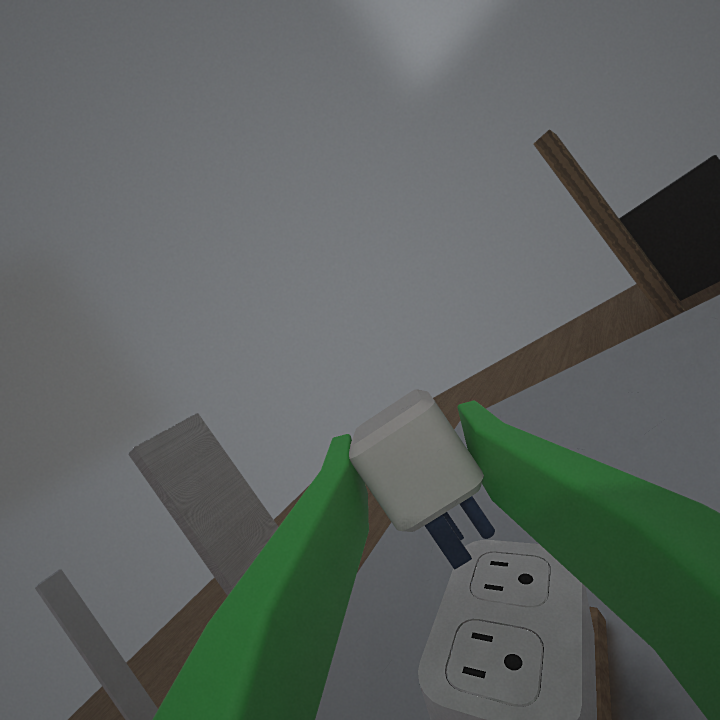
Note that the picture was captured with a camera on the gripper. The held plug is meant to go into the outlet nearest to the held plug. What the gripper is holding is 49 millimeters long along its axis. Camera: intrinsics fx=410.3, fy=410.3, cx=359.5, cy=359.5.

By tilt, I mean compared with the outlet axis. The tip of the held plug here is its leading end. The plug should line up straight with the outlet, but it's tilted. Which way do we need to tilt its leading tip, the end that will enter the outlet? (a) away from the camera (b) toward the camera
a
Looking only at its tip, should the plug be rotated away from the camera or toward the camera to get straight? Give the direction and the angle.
Away from the camera, 7.6°
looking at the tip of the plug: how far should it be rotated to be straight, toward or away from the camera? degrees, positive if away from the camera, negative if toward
+7.6°
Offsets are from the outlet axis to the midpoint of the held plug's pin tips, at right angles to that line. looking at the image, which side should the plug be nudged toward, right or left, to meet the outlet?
left
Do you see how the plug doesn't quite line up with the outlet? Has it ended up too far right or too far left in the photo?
It's ended up too far right.
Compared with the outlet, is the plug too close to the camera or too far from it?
Too far
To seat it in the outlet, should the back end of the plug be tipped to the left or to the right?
right
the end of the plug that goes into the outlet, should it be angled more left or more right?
left
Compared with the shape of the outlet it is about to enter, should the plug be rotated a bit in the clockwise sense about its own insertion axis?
Yes
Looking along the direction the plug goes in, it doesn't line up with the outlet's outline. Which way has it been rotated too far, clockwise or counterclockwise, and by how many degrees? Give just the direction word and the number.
counterclockwise 28.0
